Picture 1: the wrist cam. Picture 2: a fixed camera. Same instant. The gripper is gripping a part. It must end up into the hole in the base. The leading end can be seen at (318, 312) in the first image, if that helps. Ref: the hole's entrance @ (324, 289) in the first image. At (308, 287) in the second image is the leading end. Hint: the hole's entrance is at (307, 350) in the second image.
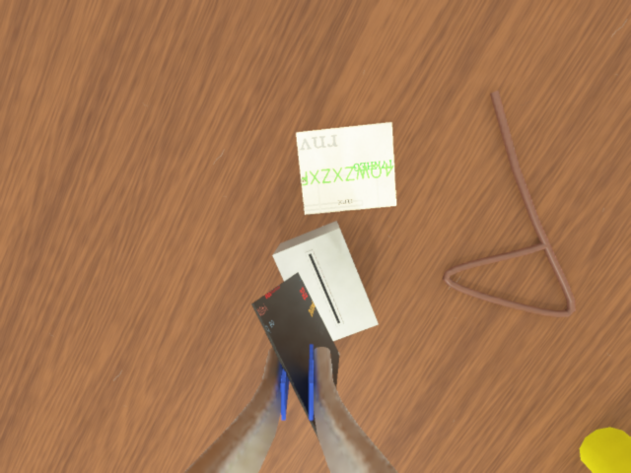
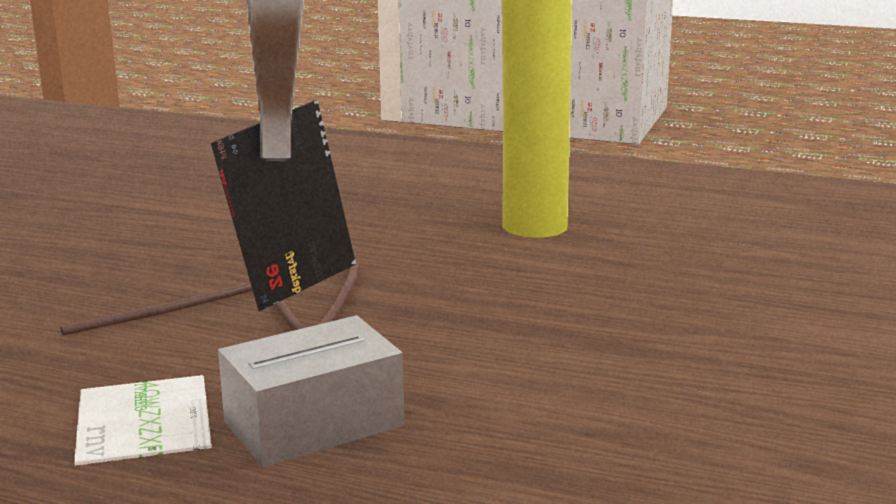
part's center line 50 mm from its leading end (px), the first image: (306, 341)
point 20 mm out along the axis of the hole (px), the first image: (325, 300)
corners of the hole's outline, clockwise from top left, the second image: (253, 362), (357, 336), (359, 338), (255, 364)
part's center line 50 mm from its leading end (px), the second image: (284, 193)
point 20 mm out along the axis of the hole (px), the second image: (305, 312)
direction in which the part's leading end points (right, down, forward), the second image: [0.17, 0.86, 0.47]
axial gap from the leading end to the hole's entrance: 35 mm
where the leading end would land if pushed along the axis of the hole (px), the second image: (312, 353)
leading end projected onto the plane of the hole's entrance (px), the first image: (318, 292)
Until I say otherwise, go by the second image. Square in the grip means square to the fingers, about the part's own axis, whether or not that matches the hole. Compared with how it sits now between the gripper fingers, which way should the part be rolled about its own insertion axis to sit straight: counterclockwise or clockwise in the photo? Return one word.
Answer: clockwise
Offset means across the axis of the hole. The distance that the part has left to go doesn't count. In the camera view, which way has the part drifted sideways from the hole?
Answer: To the right
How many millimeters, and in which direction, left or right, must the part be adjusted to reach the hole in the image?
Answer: 2 mm, left
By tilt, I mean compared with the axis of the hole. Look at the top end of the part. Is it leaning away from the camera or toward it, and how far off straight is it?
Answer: Toward the camera, 6 degrees
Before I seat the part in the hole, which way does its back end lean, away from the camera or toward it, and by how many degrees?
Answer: Toward the camera, by 6 degrees.
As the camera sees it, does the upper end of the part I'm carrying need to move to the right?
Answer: Yes
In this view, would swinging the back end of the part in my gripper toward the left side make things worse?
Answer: Yes
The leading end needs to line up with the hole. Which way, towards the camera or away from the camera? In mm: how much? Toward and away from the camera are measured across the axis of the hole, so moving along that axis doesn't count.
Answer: away, 4 mm
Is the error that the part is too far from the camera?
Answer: No
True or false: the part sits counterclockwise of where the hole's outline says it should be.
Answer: True.
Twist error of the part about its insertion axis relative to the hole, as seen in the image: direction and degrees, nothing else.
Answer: counterclockwise 6°
